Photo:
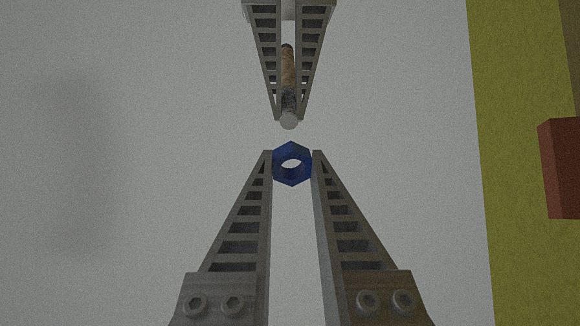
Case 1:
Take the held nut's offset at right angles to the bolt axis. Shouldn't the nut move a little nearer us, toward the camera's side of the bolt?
Yes

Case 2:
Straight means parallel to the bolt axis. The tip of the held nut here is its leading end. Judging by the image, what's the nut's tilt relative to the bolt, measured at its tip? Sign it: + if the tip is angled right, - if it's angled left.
-5°
